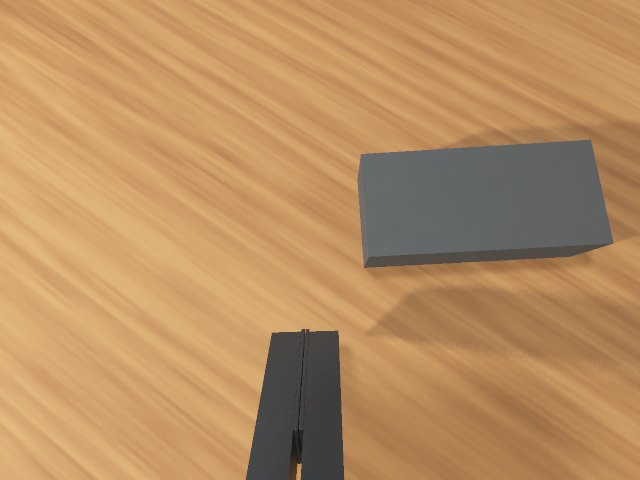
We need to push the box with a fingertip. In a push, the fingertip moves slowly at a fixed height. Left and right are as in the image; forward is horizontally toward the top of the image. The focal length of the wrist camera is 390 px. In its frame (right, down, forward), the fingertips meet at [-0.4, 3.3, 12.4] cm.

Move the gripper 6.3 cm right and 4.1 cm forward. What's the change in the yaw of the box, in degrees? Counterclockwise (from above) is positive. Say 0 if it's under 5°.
0

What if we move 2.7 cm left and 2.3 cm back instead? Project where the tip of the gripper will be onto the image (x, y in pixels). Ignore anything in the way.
[220, 423]

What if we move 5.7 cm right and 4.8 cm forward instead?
[475, 198]
